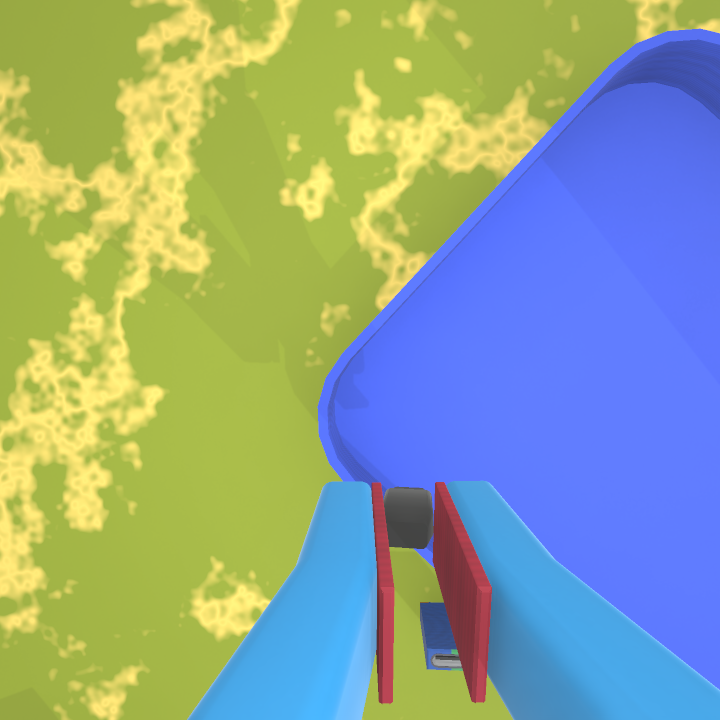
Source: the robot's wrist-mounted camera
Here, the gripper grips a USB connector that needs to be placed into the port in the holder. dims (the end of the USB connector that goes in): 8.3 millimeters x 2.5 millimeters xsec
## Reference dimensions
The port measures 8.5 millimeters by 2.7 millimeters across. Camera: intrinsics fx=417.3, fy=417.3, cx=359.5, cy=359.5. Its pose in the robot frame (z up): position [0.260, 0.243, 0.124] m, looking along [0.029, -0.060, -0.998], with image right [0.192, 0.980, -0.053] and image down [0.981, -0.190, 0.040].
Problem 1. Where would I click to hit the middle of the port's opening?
(449, 661)
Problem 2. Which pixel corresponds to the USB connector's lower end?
(409, 492)
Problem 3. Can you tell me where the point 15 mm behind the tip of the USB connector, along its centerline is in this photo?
(407, 514)
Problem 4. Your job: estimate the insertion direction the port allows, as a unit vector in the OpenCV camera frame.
[0.05, -0.04, 1.00]
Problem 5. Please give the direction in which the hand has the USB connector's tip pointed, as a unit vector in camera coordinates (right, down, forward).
[0.14, 0.00, 0.99]
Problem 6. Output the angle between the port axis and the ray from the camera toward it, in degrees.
38
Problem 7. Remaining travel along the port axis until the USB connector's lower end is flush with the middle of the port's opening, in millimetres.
3 mm
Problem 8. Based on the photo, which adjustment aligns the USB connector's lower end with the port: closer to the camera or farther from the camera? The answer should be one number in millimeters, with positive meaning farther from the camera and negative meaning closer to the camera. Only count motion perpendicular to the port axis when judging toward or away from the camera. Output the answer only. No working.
+46
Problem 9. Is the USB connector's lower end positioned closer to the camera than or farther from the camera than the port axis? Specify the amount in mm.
46 mm closer
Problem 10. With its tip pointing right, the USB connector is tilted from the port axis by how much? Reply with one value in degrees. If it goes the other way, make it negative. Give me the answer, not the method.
+5
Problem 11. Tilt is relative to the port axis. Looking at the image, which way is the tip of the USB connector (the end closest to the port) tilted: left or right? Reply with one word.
right
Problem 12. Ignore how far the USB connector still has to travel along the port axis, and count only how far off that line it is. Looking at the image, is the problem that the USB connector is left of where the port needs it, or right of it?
It's left of it.
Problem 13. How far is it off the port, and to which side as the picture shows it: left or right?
2 mm to the left
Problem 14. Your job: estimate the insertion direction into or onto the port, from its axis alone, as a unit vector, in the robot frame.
[0.00, 0.00, -1.00]
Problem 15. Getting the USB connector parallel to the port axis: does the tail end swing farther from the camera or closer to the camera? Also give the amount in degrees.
3 deg farther
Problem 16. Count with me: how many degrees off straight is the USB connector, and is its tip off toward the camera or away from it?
3 degrees, away from the camera.
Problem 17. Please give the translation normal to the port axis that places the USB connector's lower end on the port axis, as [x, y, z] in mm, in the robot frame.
[45.9, 1.8, 0.0]
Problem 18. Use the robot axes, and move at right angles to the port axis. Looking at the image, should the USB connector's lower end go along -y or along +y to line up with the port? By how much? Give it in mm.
2 mm +y
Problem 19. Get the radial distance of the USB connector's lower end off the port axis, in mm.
46
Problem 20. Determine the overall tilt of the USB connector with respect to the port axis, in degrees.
6
